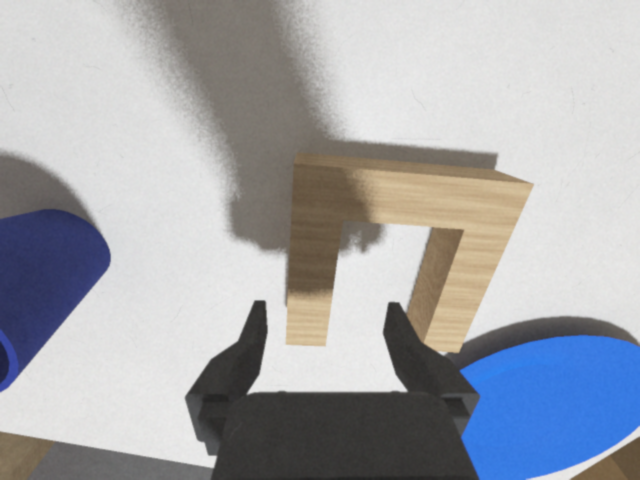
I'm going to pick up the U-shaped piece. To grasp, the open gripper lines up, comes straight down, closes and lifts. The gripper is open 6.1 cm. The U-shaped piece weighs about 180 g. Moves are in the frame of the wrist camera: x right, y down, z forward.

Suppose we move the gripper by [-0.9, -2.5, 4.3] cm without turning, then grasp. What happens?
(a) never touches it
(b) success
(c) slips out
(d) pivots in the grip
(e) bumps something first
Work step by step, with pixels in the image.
Open fingertips: [266, 261] and [356, 263]
Their height above the table: 1.1 cm
Way in: clear.
The fingers overlap it by 2.3 cm from their tips.
Width at the pads: 2.8 cm
Once gripped, the pads press on it head-on.
Weight: about 180 g
Center of mass: [388, 247], 5.3 cm horizontally from the middle of where it's gripped
The pads can hold that.
Answer: b
